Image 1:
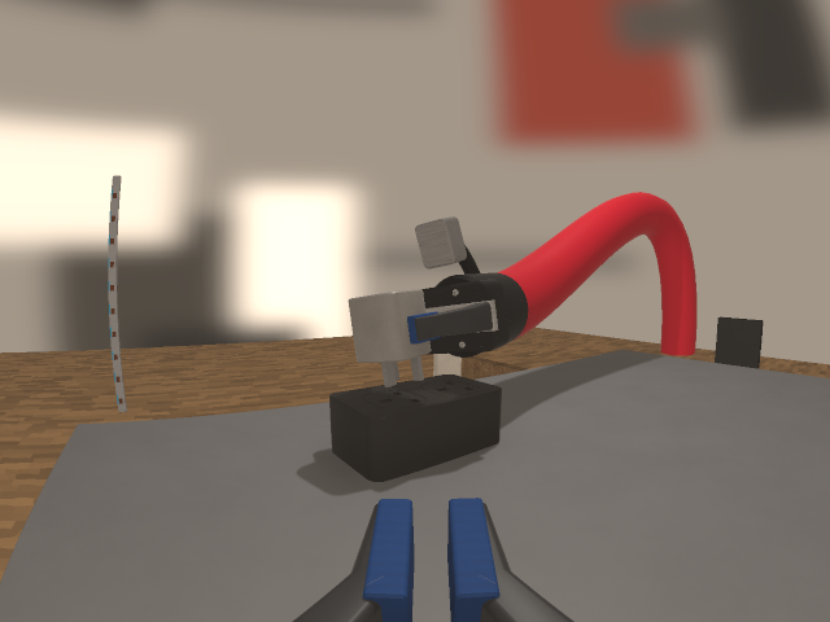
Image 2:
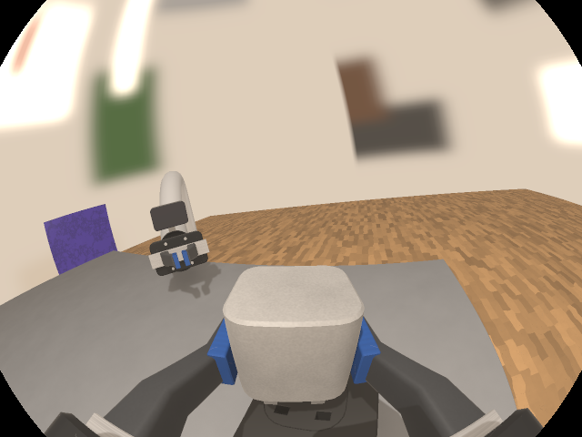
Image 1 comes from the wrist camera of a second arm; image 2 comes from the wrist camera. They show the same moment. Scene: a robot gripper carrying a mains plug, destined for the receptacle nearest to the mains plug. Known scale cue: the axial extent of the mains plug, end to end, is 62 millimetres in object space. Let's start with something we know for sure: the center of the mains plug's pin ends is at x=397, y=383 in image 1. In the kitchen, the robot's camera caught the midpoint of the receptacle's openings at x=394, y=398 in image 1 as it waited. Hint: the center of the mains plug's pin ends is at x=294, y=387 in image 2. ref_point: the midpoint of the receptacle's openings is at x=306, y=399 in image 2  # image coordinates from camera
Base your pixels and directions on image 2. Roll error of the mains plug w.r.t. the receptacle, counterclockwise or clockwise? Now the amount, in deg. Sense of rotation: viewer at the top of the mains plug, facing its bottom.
Counterclockwise, 16 degrees
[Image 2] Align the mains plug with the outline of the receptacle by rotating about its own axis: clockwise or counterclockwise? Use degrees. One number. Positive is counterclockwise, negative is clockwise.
-16
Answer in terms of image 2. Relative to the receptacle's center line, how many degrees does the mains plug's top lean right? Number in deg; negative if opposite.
9
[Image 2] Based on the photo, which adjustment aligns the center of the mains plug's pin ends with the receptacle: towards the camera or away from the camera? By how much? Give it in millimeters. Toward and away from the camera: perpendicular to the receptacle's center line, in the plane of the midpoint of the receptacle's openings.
Towards, 2.7 mm
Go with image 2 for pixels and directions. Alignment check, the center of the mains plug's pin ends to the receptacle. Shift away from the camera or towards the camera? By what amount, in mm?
Towards, 2.7 mm
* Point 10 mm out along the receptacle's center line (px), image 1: x=394, y=385
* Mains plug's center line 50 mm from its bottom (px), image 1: x=387, y=311
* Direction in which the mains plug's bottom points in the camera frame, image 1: [0.14, 0.99, 0.00]
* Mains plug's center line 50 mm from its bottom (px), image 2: x=293, y=315
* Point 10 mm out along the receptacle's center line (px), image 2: x=303, y=391
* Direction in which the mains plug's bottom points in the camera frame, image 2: [0.01, 0.98, 0.17]
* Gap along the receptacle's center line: 12.4 mm
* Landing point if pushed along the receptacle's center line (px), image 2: x=297, y=397
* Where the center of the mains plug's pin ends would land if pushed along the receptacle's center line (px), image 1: x=398, y=400
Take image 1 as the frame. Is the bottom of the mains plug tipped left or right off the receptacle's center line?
Right
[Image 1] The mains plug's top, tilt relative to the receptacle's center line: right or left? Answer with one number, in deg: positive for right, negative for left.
-8
